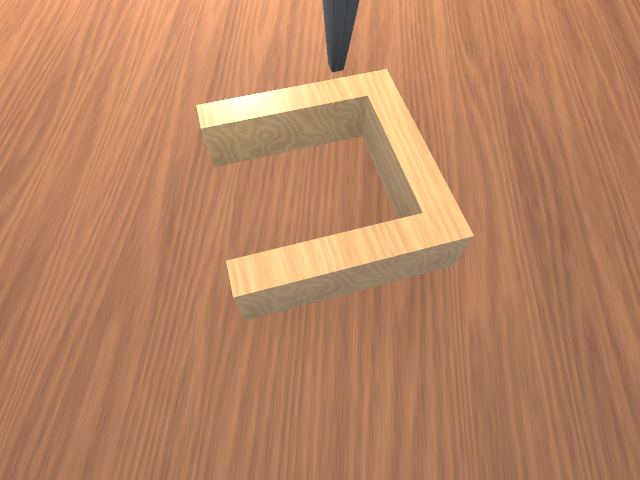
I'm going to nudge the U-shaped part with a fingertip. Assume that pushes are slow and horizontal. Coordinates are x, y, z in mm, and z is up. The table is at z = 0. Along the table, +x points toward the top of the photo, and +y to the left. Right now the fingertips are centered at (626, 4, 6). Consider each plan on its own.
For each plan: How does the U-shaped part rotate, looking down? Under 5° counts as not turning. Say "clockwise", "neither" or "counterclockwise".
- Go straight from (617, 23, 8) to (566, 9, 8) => neither
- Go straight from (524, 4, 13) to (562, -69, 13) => counterclockwise
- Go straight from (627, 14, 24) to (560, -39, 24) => clockwise
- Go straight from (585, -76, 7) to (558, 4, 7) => counterclockwise
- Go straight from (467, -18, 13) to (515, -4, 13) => neither
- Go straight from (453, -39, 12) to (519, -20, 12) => counterclockwise
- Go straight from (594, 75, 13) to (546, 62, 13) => counterclockwise
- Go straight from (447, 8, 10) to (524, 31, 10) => clockwise
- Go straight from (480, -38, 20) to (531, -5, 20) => neither
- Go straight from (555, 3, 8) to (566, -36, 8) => clockwise
